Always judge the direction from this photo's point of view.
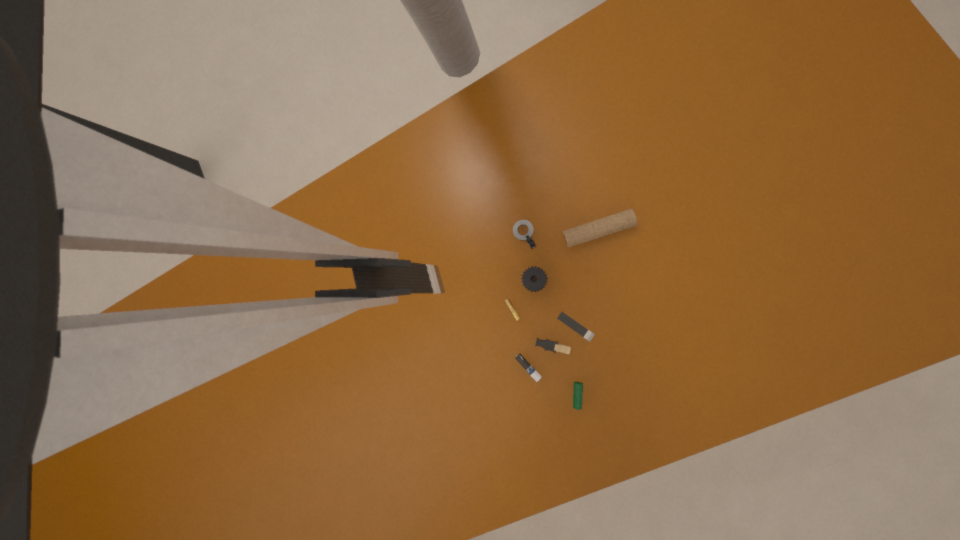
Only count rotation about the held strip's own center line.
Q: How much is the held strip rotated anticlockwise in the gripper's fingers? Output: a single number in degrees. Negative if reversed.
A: +18

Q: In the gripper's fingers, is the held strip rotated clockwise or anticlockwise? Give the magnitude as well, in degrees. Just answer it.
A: anticlockwise, 18 degrees
